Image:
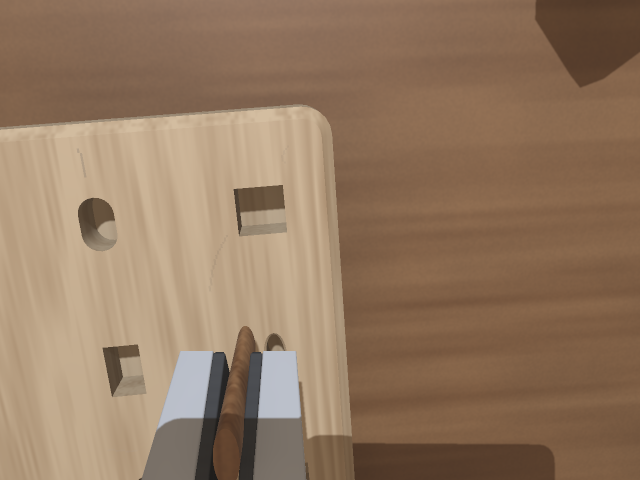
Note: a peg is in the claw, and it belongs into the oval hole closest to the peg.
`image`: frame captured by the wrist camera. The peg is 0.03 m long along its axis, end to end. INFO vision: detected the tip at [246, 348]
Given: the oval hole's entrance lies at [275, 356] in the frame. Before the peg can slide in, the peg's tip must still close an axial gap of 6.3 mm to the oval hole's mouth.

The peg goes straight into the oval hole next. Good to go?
Not yet. Twist the peg 4° anticlockwise, as seen from its rear end. Shift the peg 5.5 mm to the right and 4.5 mm further from the camera. Then slide it straight in.
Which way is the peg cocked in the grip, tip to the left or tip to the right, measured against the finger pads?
left
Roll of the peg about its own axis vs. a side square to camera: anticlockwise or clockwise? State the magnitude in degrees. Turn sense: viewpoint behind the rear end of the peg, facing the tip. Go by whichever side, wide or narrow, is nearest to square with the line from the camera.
11° anticlockwise
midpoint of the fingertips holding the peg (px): [242, 372]
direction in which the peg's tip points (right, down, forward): [-0.05, -0.27, 0.96]
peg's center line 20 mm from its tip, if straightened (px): [237, 411]
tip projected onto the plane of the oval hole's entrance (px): [248, 333]
